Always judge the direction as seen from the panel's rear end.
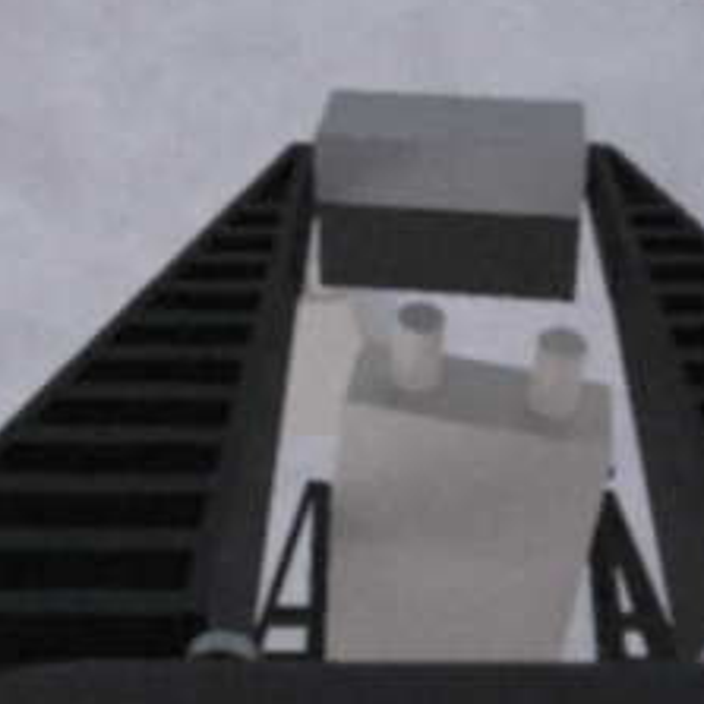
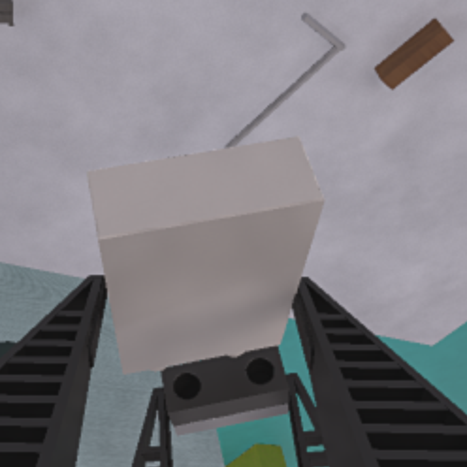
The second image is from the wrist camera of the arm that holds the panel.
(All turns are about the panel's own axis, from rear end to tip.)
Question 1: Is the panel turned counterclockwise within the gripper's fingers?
Yes

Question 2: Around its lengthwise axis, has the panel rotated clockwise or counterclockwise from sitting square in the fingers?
Counterclockwise
